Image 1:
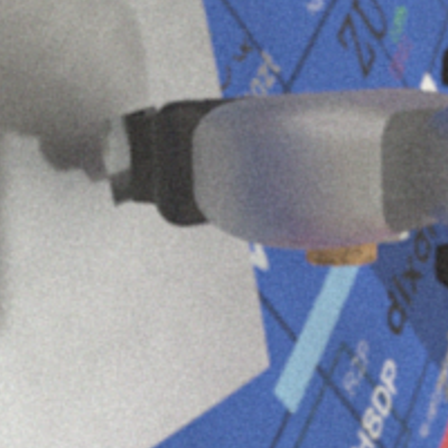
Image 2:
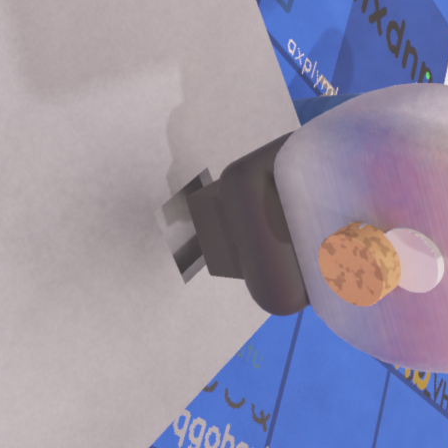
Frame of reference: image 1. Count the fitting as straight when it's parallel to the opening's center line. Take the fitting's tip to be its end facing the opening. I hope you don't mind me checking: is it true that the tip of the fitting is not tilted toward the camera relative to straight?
Yes
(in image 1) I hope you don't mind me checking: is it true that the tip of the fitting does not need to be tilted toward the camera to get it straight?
No
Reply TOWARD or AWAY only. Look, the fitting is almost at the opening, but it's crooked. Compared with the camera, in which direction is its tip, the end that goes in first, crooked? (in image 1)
AWAY
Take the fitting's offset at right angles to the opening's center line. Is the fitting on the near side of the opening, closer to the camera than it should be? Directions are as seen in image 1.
Yes
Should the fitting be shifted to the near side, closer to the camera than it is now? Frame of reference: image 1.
No
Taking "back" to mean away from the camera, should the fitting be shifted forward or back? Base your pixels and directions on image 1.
back
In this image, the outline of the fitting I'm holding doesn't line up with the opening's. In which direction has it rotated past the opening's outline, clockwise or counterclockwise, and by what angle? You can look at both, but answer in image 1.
Clockwise, 10°.
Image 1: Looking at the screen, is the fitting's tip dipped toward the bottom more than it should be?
No
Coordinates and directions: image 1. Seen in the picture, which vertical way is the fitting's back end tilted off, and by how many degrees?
Down, 3°
